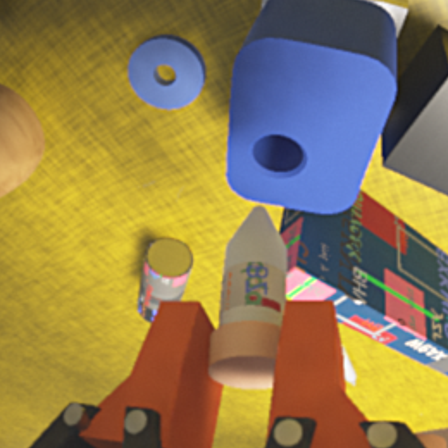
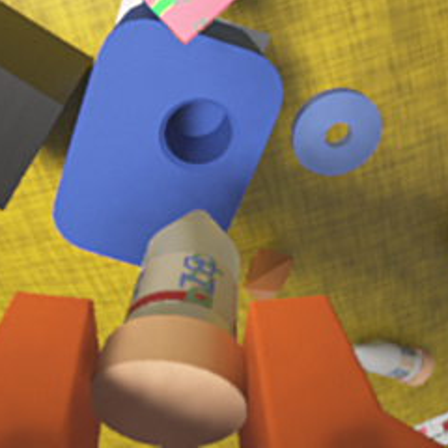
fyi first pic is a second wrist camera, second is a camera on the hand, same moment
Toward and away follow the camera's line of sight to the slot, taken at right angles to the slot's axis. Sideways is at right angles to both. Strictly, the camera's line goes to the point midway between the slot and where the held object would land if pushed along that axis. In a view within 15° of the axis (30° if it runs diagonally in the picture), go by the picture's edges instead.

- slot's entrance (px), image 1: [277, 157]
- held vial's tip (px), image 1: [259, 210]
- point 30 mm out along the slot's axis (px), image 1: [260, 230]
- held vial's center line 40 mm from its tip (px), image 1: [251, 346]
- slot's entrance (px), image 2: [198, 135]
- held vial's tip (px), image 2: [198, 217]
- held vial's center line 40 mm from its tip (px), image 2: [172, 371]
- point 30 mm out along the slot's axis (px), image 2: [205, 195]
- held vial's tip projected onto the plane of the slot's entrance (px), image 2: [194, 159]
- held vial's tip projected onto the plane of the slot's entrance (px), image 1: [276, 142]
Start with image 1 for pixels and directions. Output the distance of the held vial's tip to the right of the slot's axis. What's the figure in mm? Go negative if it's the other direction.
-1.4
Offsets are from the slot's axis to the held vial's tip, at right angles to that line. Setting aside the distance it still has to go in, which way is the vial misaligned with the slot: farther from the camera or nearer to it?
Nearer
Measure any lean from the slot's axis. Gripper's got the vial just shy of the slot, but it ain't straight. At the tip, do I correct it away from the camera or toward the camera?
Toward
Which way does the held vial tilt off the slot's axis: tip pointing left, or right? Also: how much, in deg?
left, 6 degrees
